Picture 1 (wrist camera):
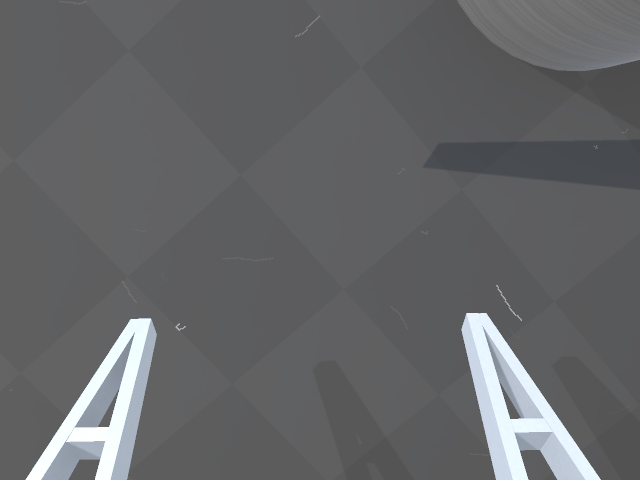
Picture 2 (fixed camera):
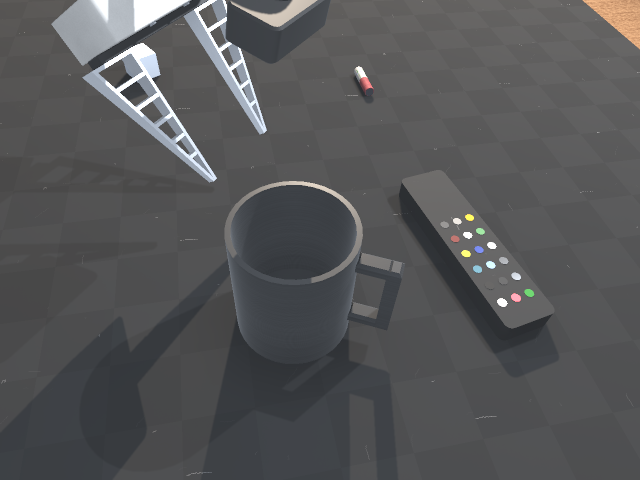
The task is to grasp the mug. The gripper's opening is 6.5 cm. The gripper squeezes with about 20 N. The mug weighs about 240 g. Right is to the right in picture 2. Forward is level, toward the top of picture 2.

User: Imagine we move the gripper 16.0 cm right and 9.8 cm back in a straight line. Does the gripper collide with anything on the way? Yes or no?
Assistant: Yes
